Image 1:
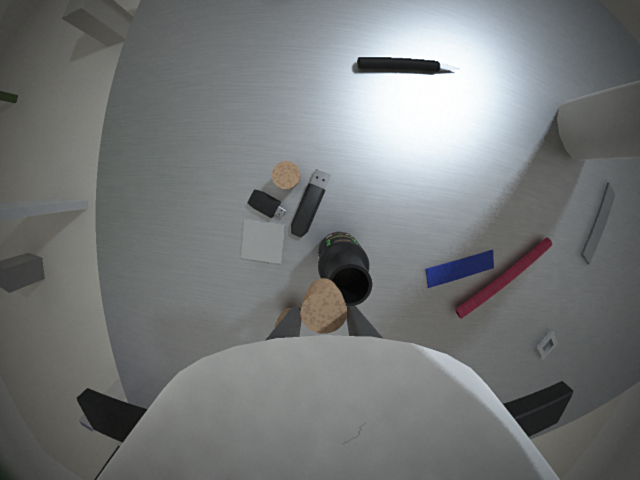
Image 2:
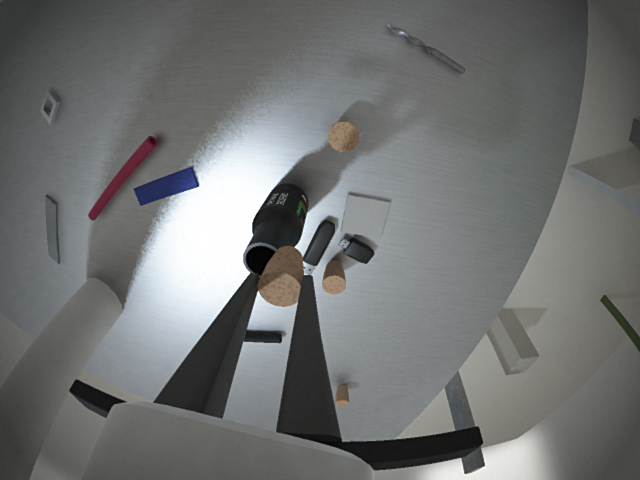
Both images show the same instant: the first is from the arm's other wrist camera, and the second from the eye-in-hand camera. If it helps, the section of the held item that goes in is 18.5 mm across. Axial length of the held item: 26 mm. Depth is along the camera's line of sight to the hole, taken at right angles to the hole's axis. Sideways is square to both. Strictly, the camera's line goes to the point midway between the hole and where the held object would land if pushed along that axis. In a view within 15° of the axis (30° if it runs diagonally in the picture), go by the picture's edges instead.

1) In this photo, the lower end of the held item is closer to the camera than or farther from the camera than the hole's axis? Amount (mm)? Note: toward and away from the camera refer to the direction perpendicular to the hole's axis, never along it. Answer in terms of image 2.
Closer, 8 mm
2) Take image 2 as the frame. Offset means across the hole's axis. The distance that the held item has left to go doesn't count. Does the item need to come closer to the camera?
No.
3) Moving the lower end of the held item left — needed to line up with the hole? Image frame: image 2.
Yes
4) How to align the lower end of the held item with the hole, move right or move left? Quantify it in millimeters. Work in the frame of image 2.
Left, 12 mm
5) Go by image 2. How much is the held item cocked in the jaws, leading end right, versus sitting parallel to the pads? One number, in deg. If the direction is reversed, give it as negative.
1
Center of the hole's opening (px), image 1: (350, 285)
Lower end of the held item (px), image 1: (322, 291)
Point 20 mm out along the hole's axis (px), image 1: (355, 300)
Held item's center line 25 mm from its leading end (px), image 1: (323, 312)
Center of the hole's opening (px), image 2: (263, 261)
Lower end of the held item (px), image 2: (288, 258)
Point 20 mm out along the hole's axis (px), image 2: (253, 285)
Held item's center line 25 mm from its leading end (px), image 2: (279, 289)
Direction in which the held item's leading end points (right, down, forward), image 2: [0.06, -0.48, 0.87]
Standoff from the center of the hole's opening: 0 mm
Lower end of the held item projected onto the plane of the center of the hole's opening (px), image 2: (288, 258)
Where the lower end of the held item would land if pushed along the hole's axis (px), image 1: (322, 291)
